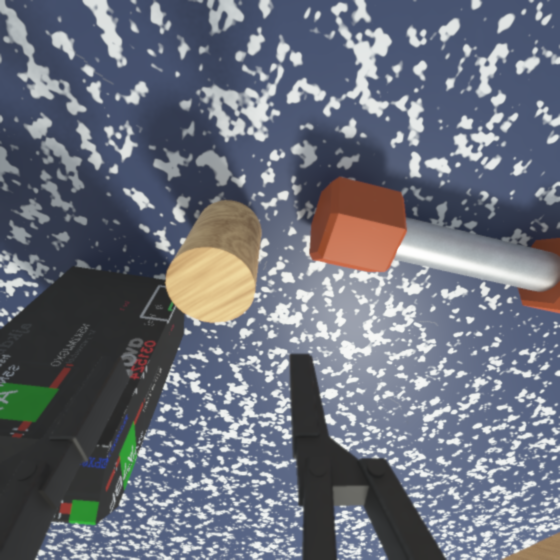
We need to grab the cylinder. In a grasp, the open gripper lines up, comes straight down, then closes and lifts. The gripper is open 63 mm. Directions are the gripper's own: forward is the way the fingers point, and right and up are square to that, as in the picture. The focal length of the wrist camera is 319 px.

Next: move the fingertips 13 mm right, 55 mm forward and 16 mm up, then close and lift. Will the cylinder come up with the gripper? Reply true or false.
false

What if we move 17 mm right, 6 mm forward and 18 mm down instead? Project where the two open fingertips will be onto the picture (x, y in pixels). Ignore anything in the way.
(182, 386) and (328, 384)

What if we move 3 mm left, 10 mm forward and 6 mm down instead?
(132, 361) and (281, 359)
